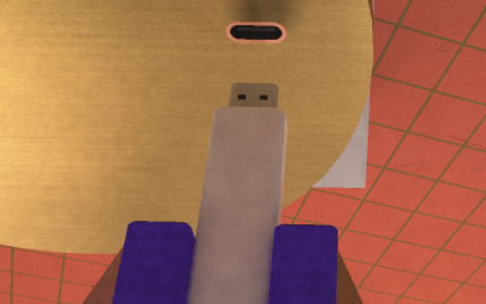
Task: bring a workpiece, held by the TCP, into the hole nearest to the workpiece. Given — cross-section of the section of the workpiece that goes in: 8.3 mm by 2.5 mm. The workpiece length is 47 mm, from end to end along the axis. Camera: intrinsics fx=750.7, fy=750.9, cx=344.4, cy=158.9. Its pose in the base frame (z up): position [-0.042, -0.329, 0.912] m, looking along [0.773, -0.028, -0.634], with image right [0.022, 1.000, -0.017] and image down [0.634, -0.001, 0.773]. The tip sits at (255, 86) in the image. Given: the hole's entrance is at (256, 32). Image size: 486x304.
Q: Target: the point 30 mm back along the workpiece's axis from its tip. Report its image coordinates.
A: (237, 241)
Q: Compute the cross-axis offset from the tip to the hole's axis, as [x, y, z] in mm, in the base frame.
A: [-6.1, 0.2, 0.0]
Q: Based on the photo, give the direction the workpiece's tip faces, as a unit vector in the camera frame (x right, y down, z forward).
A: [0.02, -0.83, 0.55]
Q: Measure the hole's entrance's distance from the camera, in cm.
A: 13.3 cm
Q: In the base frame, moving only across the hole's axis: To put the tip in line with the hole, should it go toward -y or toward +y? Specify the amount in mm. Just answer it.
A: +y, 0.2 mm
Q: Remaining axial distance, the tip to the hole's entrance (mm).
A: 7.1 mm
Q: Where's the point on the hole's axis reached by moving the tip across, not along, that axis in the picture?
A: (252, 60)
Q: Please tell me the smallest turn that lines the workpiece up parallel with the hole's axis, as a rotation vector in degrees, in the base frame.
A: [0, -6, 0]
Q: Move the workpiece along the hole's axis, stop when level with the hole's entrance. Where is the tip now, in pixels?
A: (258, 58)
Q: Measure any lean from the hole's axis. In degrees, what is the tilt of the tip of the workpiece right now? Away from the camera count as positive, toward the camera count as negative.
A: -6°
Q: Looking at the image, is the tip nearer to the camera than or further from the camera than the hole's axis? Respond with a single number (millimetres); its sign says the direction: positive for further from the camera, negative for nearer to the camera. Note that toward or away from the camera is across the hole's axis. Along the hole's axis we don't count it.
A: 6.0
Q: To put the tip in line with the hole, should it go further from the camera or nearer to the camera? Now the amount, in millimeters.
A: nearer, 6.0 mm
